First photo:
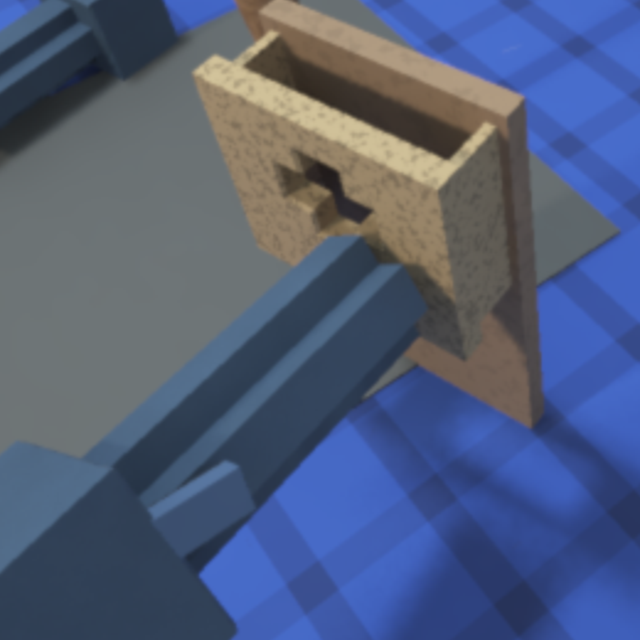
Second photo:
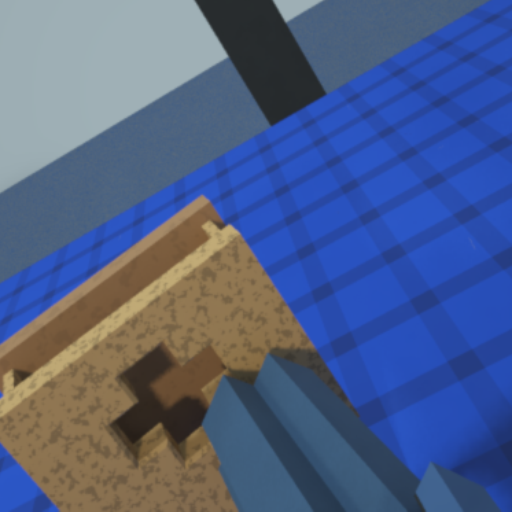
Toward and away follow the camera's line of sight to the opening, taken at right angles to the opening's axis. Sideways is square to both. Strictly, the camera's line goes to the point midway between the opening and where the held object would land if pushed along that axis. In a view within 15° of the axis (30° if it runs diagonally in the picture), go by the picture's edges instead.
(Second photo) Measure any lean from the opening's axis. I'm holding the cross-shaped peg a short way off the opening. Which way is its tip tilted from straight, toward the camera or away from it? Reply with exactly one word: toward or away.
away
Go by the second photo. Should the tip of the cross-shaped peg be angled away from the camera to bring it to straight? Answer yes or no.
no
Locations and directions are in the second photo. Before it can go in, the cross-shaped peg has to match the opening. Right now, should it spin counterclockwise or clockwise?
clockwise
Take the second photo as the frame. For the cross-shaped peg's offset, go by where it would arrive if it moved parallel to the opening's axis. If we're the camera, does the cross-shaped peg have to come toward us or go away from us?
toward us
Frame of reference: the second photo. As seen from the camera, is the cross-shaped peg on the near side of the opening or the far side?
far
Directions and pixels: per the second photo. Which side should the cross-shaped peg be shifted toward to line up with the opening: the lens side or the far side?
the lens side
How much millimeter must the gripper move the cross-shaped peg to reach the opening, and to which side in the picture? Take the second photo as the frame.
17.2 mm to the left
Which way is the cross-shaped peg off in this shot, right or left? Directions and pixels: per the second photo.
It's off to the right.
